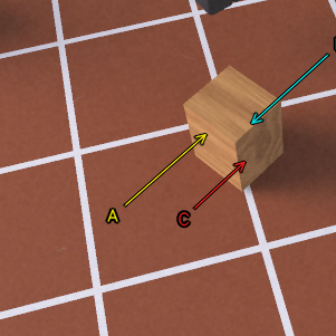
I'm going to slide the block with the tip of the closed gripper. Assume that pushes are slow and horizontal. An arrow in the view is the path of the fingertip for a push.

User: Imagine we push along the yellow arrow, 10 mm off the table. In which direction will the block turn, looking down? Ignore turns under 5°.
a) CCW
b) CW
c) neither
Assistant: b
